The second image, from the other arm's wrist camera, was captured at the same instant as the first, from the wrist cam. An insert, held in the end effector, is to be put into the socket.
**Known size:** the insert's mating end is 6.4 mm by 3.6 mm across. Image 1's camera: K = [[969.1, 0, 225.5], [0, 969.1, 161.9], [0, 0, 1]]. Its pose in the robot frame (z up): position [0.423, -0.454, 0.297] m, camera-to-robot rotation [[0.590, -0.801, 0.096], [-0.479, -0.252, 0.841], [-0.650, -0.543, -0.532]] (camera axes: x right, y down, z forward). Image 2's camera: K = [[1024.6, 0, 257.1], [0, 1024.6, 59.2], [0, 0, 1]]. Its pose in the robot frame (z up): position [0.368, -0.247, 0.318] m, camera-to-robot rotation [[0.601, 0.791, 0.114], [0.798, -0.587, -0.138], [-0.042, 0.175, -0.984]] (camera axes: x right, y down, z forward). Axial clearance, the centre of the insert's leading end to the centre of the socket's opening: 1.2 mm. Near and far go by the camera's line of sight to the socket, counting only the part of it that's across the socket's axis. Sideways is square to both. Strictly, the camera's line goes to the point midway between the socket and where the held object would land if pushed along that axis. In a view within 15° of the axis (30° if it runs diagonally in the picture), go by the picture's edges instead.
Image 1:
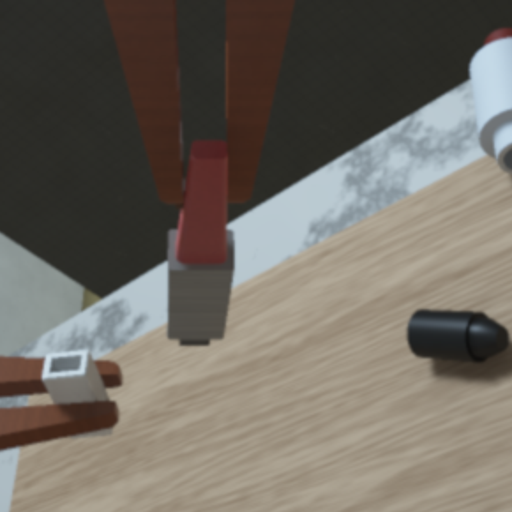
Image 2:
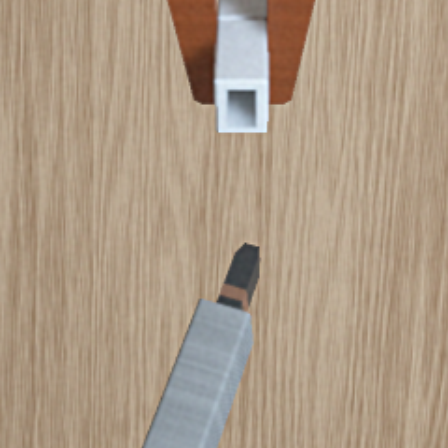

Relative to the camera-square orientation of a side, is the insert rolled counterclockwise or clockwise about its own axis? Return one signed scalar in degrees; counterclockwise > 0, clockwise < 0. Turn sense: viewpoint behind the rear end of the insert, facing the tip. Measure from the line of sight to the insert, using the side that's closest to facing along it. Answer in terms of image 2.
11
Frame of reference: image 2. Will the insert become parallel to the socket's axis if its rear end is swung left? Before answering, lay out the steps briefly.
Tip at (252, 250)
30 mm back along its center line: (182, 443)
If it were straight, that would be at (251, 435)
The difference has a component of 70.8 px left
At about 7.54 px/mm, that's 70.8 / 7.54 = 9.4 mm
Its rear end leans asin(9.4 / 30) = 18° that way, so its tip points right
=> No
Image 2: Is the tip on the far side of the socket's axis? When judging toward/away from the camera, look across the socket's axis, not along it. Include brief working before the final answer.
Image 2: tip at (252, 250), socket at (241, 108)
Image 1: tip at (193, 341), socket at (65, 363)
Let g be the gap along the axis, d the offset away from image 2's camera, and s the offset to the right in image 2
s ≈ 1.8 mm
In image 2 it looks 21.5 mm out along the axis: 0.69 g + 0.72 d - 0.01 s = 21.5
In image 1 it looks -7.6 mm out along the axis: 0.66 g - 0.34 d + 0.67 s = -7.6
Solving: g = 1.4 mm, d = 28.6 mm
=> Yes
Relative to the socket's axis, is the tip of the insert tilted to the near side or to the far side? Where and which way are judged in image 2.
Near side
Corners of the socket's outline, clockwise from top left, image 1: (51, 357), (82, 354), (80, 370), (48, 373)
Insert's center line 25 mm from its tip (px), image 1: (197, 296)
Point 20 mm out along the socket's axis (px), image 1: (38, 304)
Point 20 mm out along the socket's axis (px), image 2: (239, 225)
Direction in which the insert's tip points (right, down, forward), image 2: [0.32, -0.77, 0.56]
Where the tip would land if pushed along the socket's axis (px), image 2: (252, 244)
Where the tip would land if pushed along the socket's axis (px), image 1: (195, 345)
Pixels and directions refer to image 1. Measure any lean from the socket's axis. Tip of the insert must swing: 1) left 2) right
2
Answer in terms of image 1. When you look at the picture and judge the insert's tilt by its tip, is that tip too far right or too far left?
The tip is too far left.
